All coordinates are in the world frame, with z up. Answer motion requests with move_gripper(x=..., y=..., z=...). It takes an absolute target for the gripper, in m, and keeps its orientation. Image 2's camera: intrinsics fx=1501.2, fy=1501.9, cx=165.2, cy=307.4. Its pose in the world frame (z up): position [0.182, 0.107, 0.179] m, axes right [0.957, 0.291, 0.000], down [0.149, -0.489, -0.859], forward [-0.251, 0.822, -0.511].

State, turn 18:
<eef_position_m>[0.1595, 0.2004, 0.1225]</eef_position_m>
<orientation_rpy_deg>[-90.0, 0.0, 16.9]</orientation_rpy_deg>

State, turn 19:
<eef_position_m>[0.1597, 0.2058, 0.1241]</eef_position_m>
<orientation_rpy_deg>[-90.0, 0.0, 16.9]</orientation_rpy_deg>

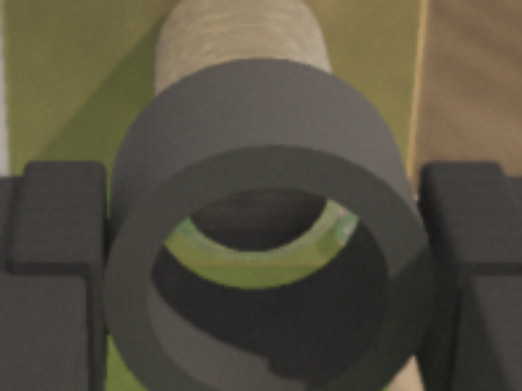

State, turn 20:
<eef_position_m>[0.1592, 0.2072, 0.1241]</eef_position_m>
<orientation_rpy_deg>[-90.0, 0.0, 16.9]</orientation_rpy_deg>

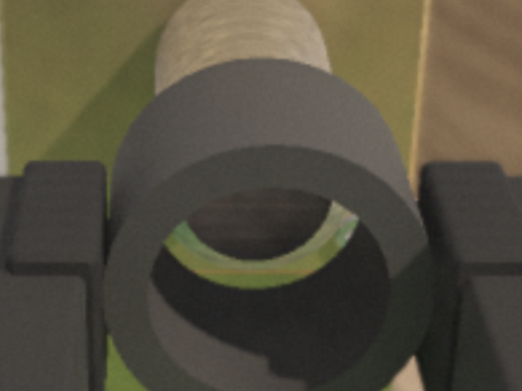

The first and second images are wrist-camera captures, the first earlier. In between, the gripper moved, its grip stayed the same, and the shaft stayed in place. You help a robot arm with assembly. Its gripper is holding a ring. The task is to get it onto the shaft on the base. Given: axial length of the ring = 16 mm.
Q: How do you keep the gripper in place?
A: move_gripper(x=0.1592, y=0.2072, z=0.1241)
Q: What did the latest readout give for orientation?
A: [-90.0, 0.0, 16.9]
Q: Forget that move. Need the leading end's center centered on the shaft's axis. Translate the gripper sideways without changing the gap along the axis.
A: move_gripper(x=0.1592, y=0.2072, z=0.1241)
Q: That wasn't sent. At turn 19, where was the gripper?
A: [0.1597, 0.2058, 0.1241]
